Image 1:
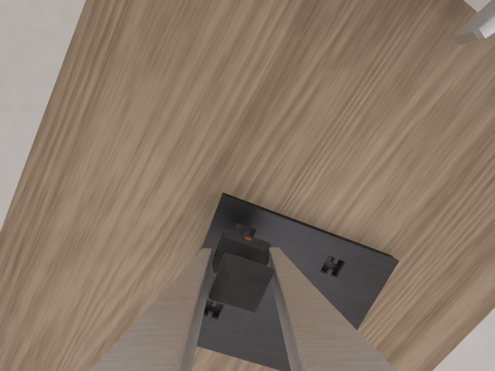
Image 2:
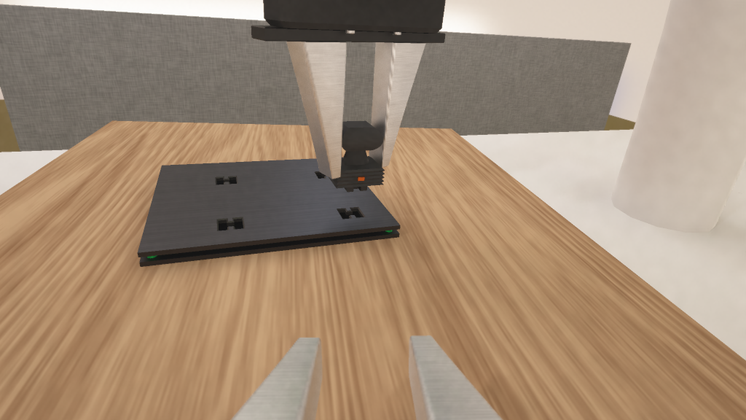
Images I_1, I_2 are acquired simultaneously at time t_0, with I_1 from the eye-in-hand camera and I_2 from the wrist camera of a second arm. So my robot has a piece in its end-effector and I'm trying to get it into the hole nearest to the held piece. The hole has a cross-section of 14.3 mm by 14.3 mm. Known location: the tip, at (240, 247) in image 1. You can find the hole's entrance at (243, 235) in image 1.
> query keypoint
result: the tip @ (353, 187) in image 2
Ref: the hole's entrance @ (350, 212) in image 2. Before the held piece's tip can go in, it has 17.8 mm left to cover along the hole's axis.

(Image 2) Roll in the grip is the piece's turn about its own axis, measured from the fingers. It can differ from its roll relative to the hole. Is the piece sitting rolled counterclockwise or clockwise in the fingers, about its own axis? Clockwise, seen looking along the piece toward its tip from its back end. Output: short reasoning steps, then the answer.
Across its tip, its midline runs from (344, 188) to (363, 186)
Square in the fingers, that would run from (346, 189) to (361, 185)
So it's rolled about 21° clockwise
=> clockwise
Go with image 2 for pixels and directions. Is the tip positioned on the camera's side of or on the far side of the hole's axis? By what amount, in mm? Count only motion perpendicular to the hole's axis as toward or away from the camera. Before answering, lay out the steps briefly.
Image 2: tip at (353, 187), hole at (350, 212)
Image 1: tip at (240, 247), hole at (243, 235)
Let g be the gap along the axis, d the offset away from image 2's camera, and s the offset to the right in image 2
s ≈ 1.1 mm
In image 2 it looks 16.7 mm out along the axis: 0.9 g + 0.44 d = 16.7
In image 1 it looks -2.0 mm across the axis (right is positive): -0.66 d - 0.76 s = -2.0
Solving: g = 17.7 mm, d = 1.8 mm
=> 1.8 mm to the far side
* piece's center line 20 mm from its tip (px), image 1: (240, 265)
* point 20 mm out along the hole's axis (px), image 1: (243, 248)
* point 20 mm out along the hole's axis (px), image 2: (352, 185)
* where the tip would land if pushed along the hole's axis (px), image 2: (352, 211)
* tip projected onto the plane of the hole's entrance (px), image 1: (240, 236)
